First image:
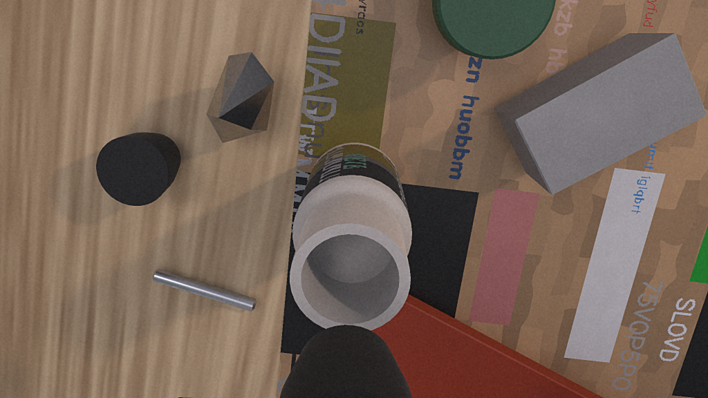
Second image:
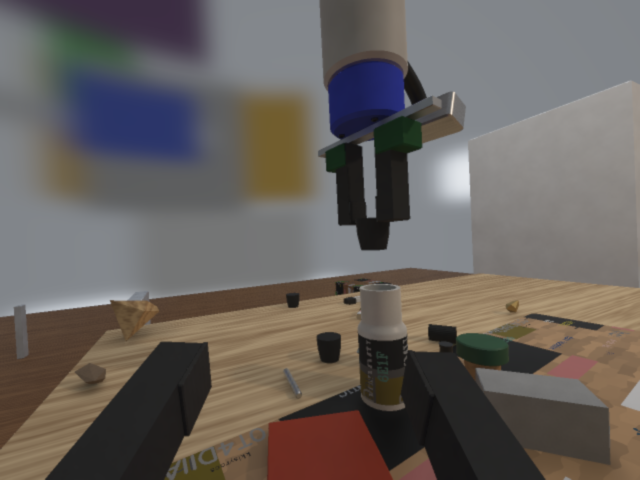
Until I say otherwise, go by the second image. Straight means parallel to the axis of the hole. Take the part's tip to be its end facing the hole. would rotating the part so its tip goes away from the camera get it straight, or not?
no
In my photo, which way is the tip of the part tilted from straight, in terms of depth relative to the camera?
Away from the camera
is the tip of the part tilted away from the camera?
yes
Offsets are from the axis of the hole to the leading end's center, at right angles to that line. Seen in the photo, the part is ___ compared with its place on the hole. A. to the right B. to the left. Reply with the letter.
B
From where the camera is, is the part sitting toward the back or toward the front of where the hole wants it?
front
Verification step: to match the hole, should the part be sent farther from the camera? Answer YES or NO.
YES
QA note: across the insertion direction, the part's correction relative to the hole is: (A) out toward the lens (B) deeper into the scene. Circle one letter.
B
